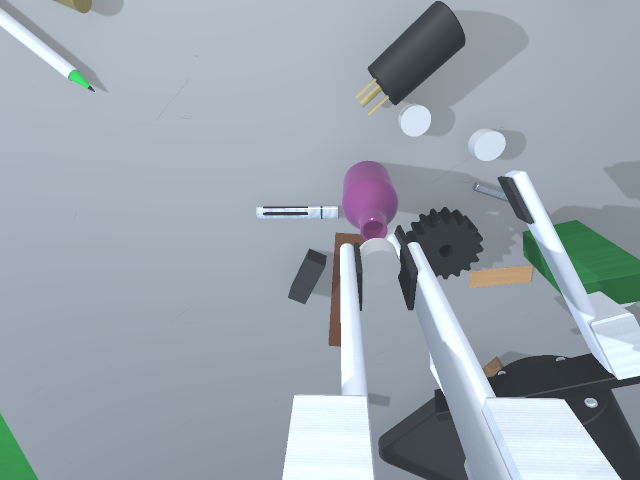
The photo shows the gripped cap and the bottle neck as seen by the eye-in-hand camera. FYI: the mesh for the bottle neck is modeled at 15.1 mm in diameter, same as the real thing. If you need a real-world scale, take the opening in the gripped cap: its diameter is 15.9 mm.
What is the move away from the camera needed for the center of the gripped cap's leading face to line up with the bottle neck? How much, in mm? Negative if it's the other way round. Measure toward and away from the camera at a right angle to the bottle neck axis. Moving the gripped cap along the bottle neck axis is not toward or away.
-5.7
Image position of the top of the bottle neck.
(373, 230)
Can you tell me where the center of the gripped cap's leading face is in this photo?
(376, 254)
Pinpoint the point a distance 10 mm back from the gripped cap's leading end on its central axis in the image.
(379, 264)
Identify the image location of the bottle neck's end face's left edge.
(360, 232)
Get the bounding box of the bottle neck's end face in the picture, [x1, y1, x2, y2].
[360, 218, 387, 242]
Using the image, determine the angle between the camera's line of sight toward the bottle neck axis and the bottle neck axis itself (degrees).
27.3
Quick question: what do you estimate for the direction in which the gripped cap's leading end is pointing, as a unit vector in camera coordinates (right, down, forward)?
[0.05, -0.47, 0.88]
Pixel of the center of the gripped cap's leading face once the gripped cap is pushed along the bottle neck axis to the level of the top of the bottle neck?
(374, 239)
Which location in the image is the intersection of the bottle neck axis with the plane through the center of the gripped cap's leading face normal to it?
(375, 244)
